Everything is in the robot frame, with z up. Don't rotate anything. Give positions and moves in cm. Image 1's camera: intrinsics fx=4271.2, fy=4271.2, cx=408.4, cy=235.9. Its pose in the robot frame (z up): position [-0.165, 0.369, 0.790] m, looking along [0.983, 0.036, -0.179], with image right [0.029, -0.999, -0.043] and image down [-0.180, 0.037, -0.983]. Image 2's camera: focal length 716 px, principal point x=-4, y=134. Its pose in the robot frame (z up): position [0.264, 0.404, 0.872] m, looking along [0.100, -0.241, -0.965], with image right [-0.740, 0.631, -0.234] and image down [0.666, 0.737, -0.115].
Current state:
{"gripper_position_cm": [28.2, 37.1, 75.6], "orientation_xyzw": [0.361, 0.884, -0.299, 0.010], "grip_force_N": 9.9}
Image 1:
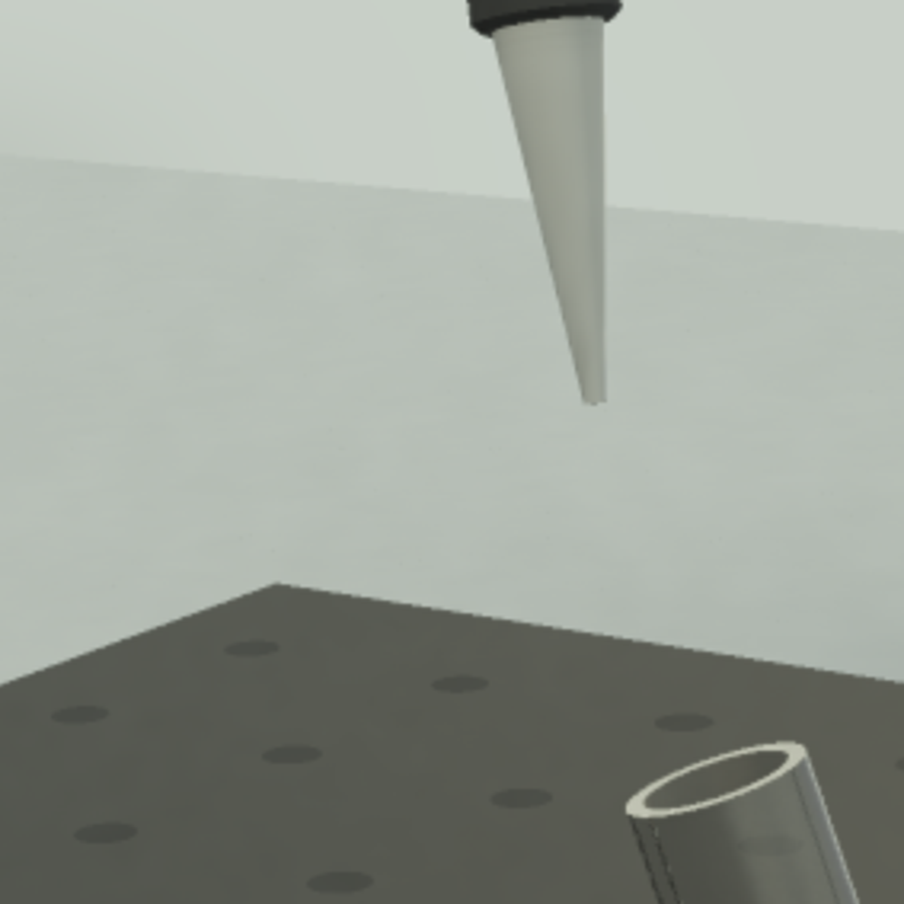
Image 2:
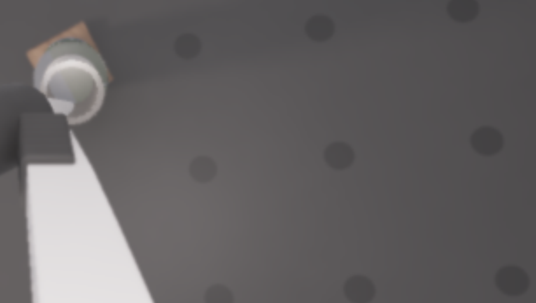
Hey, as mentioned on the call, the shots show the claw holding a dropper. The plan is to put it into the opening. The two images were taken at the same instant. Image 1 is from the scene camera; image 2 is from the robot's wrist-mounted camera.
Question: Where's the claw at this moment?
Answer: [28.2, 37.1, 75.6]
